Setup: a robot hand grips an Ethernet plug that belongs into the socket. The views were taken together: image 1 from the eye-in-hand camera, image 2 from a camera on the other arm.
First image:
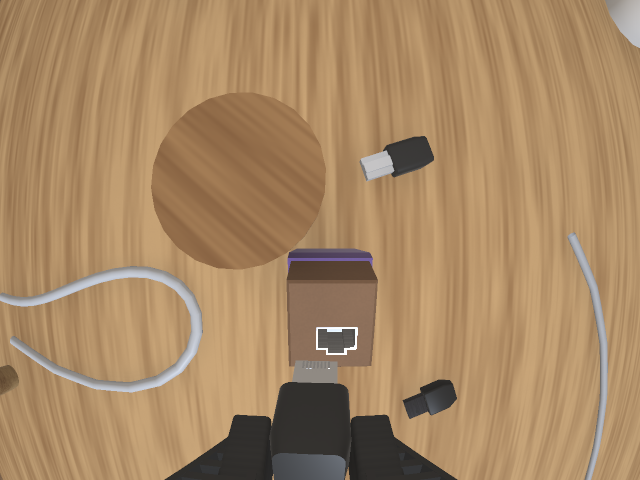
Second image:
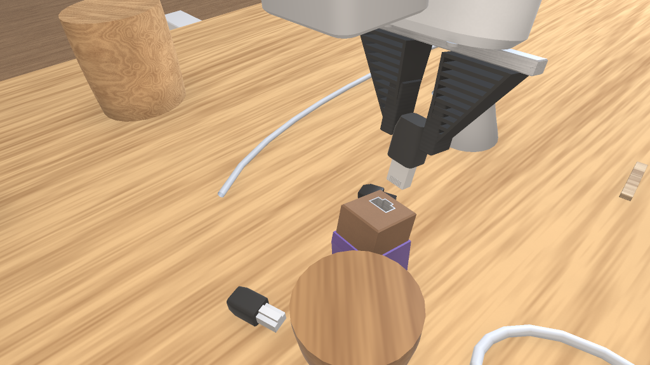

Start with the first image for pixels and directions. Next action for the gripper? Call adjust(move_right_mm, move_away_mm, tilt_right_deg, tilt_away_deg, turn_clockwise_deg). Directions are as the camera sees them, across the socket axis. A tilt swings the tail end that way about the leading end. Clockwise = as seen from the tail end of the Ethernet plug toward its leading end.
adjust(6.6, 0.4, 2, 0, 0)
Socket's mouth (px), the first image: [336, 338]
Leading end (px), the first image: [316, 369]
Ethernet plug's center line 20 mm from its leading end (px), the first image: [312, 416]
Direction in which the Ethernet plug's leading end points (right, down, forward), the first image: [0.05, -0.23, 0.97]
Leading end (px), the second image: [398, 183]
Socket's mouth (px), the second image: [382, 204]
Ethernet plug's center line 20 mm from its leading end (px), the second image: [408, 150]
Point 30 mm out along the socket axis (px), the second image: [393, 158]
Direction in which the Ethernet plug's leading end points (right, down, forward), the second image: [-0.16, 0.83, 0.54]
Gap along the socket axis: 18.3 mm
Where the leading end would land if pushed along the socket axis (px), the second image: [390, 210]
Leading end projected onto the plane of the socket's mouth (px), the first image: [316, 338]
